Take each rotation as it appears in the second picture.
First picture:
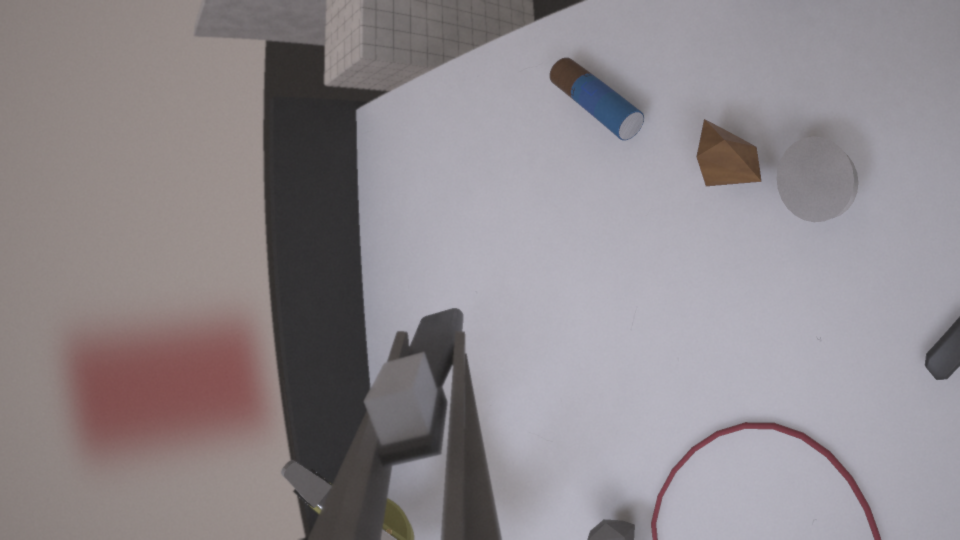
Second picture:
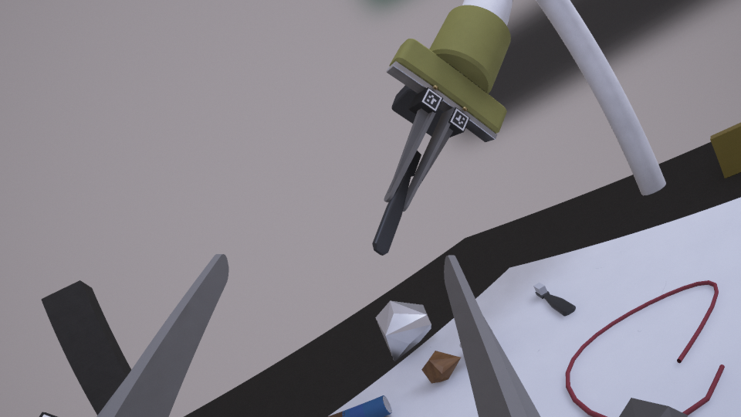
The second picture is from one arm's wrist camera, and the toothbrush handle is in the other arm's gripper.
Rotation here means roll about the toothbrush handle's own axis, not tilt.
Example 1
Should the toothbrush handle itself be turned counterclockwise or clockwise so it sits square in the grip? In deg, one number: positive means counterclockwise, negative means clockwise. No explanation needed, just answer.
17
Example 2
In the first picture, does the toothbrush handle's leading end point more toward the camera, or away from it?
Away
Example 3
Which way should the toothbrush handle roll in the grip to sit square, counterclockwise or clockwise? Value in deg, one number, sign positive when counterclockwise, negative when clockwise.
17
